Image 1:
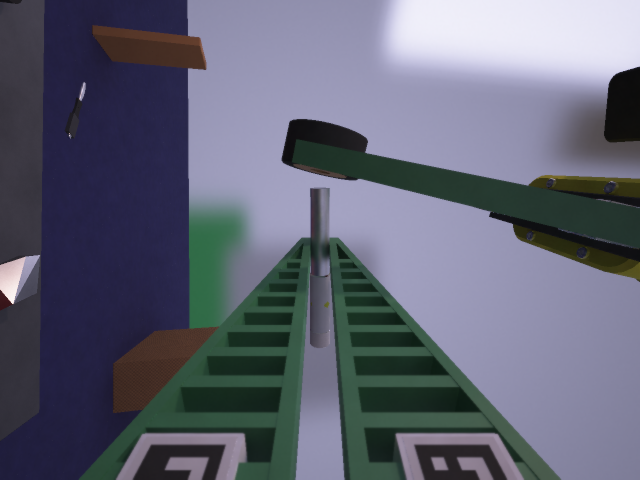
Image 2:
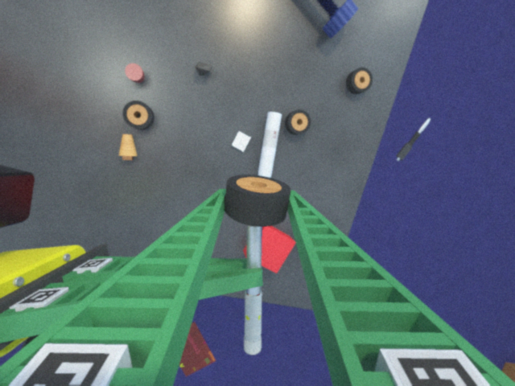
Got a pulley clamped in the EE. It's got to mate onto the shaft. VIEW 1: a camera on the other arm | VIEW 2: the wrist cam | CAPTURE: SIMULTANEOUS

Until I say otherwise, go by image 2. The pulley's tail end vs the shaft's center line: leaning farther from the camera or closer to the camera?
Closer

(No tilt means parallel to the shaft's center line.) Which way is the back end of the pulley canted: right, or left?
It's canted right.

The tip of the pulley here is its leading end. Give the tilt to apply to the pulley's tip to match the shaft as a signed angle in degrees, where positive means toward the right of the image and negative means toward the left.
+7°
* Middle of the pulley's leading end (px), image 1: [319, 171]
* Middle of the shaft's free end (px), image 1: [319, 188]
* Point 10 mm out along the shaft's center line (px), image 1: [319, 165]
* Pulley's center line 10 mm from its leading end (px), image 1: [324, 149]
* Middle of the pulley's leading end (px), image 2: [255, 212]
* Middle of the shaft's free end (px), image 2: [254, 225]
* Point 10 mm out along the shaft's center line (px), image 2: [254, 208]
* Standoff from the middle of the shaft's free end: 8 mm
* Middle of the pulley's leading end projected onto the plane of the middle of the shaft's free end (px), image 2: [254, 225]
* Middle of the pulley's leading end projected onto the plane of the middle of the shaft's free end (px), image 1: [319, 188]
